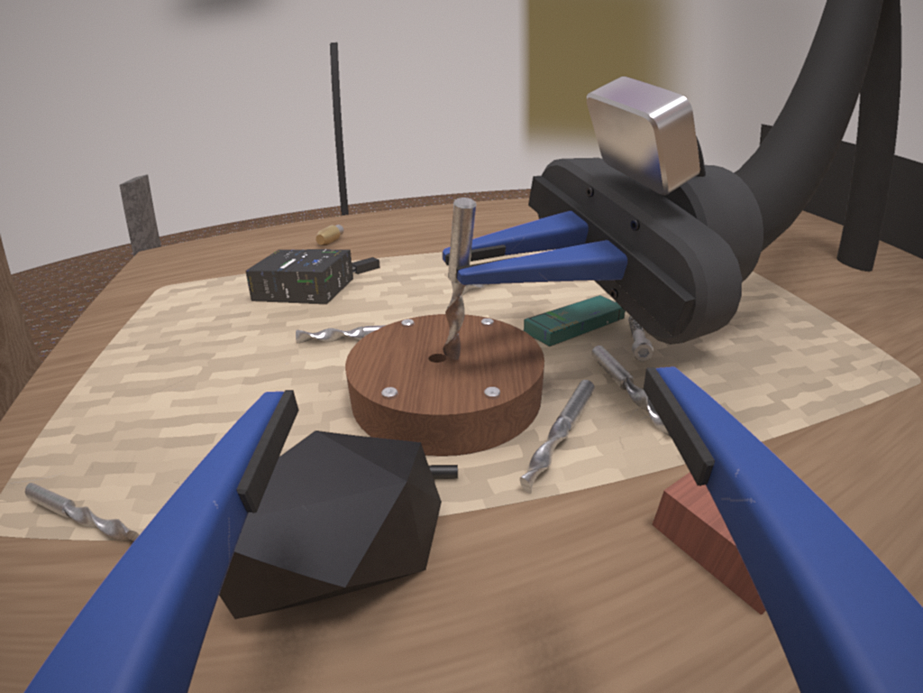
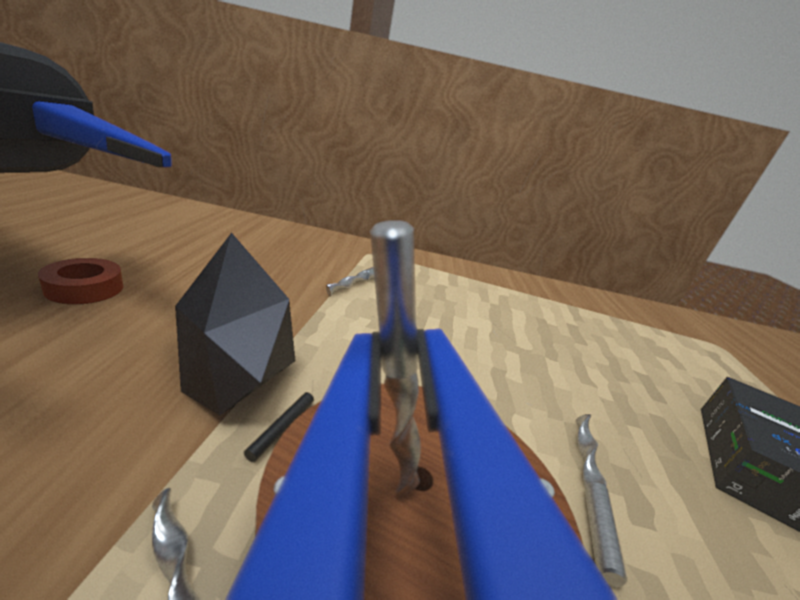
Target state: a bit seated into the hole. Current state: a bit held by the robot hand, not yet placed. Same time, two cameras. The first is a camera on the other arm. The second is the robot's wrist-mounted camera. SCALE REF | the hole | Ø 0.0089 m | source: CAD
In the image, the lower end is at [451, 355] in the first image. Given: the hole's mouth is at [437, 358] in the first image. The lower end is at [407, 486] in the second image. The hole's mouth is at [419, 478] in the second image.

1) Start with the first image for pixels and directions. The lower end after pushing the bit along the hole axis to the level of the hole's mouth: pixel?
[451, 360]
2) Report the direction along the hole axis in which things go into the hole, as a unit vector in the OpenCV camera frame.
[0.02, 0.88, 0.48]
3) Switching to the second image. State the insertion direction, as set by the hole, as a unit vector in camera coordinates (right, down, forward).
[-0.19, 0.86, 0.47]
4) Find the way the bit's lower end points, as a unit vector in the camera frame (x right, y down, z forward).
[0.06, 0.88, 0.47]
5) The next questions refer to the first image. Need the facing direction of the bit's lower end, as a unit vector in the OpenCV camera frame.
[-0.08, 0.74, 0.67]
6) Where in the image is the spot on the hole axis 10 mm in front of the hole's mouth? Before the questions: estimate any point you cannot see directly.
[436, 339]
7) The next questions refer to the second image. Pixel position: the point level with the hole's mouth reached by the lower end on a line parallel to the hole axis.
[405, 491]
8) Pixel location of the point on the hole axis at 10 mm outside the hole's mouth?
[427, 457]
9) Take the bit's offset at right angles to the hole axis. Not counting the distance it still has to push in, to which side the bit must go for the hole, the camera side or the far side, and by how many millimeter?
To the far side, 6.6 mm.
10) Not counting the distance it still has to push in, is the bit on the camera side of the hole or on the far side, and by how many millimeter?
On the camera side, 6.6 mm.
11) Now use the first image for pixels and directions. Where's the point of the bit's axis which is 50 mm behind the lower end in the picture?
[459, 266]
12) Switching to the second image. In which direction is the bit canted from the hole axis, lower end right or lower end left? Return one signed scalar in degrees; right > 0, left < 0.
14
